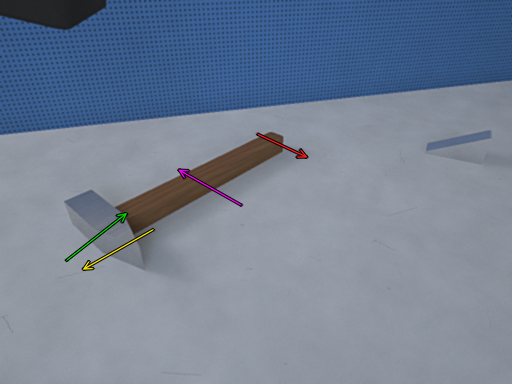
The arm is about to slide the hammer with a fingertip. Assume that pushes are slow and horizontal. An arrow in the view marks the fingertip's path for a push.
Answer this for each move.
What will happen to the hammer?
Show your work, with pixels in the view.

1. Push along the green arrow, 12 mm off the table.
Center of mass: (119, 217)
Path: (66, 260) to (126, 213)
The line of the push goes through the center of mass.
That leaves almost no lever to turn it.
Answer: It slides along with almost no turn.
